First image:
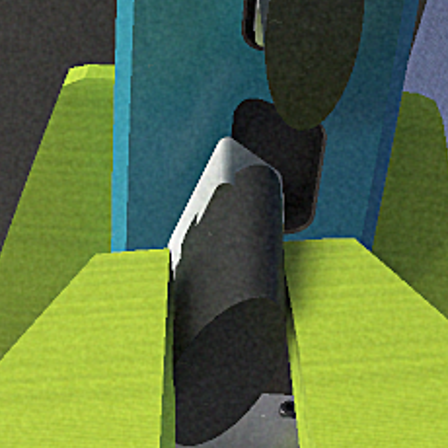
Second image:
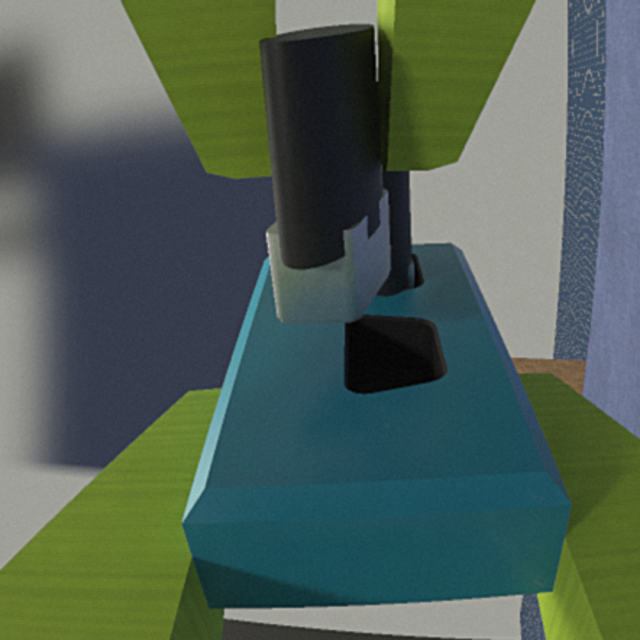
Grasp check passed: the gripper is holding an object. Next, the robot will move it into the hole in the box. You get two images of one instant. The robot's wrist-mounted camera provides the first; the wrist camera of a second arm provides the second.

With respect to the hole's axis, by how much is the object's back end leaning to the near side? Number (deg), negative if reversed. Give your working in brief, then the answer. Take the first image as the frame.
If it were straight, the object would be seen about 29° from end-on
It's seen about 33° from end-on
Its back end leans 33 - 29 = 4° to the far side, so its tip points to the near side
Answer: -4
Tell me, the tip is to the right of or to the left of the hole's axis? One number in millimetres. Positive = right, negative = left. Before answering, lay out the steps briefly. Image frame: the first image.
Tip at [227, 203], hole at [274, 174]
Gap along the axis ≈ 8.7 mm
Pushed straight in, it lands at [228, 172]
Its miss has a component of 46.2 px left
Scale that way ≈ 7.16 px/mm
Offset = 46.2 / 7.16 = 6.5 mm
Answer: -6.5
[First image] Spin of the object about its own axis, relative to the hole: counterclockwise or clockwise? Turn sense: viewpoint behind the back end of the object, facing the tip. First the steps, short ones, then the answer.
Across its tip, its midline runs from [194, 190] to [259, 215]
Matched to the hole, that would run from [192, 200] to [262, 206]
So it's rolled about 19° clockwise
Answer: clockwise
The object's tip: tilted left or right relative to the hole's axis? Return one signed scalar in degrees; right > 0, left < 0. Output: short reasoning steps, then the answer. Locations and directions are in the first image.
Tip at [227, 203]
30 mm back along its center line: [221, 361]
If it were straight, that would be at [223, 346]
The difference has a component of 2.9 px left
At about 9.64 px/mm, that's 2.9 / 9.64 = 0.3 mm
Its back end leans asin(0.3 / 30) = 1° that way, so its tip points right
Answer: +1
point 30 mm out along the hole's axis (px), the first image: [283, 299]
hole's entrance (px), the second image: [393, 348]
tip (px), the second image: [340, 291]
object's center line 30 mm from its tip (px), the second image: [322, 53]
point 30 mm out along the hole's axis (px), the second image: [384, 122]
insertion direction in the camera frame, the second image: [0.05, 0.83, 0.56]
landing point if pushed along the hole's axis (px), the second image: [344, 352]
